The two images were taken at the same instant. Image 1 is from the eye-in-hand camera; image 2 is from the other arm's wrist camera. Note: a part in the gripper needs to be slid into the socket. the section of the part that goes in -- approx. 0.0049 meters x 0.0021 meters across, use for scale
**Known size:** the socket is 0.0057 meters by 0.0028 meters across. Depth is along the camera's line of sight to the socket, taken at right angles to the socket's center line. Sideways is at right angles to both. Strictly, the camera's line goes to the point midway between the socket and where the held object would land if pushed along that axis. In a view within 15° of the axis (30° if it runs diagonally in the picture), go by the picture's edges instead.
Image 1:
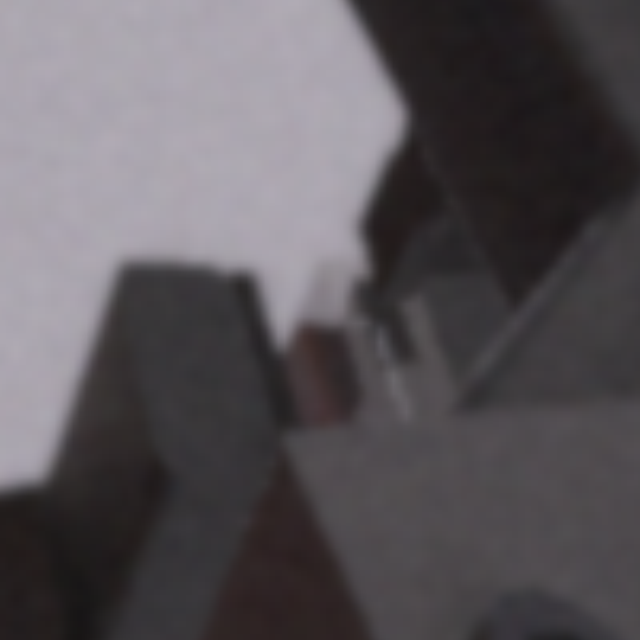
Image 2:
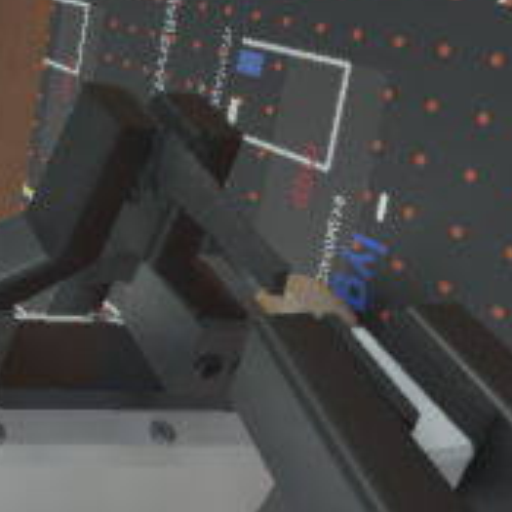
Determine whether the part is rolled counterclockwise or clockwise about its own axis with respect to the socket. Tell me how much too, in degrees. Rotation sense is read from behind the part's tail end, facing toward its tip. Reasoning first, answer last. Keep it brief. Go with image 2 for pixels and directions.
Across its tip, its midline runs from (272, 284) to (287, 282)
Matched to the socket, that would run from (272, 284) to (287, 283)
So it's rolled about 2° clockwise
Final answer: Clockwise, 2°
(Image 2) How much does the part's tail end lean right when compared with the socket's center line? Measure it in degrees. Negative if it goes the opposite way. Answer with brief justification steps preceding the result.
Tip at (280, 283)
30 mm back along its center line: (168, 159)
If it were straight, that would be at (168, 157)
The difference has a component of 1.3 px left
At about 6.37 px/mm, that's 1.3 / 6.37 = 0.2 mm
Its tail end leans asin(0.2 / 30) = 0° that way
Final answer: 0
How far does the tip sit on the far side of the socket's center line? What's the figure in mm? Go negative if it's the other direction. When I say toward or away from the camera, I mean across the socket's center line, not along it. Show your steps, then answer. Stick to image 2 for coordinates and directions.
Image 2: tip at (280, 283), socket at (297, 316)
Image 1: tip at (384, 268), socket at (386, 324)
Let g be the gap along the axis, d the offset away from image 2's camera, and s the offset to the right in image 2
s ≈ 1.0 mm
In image 2 it looks 4.3 mm out along the axis: 0.83 g - 0.56 d = 4.3
In image 1 it looks 2.7 mm out along the axis: 0.62 g - 0.78 d + 0.08 s = 2.7
Solving: g = 6.3 mm, d = 1.6 mm
Final answer: 1.6
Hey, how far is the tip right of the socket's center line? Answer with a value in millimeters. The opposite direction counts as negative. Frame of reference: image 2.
1.0
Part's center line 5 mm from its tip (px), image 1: (407, 219)
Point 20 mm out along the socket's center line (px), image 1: (479, 119)
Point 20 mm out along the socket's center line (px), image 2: (212, 218)
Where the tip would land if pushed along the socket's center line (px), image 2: (310, 318)
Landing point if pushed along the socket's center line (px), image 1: (357, 330)
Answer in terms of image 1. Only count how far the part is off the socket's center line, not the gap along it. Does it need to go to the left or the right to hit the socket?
right
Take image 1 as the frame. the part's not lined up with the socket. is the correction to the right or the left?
to the right
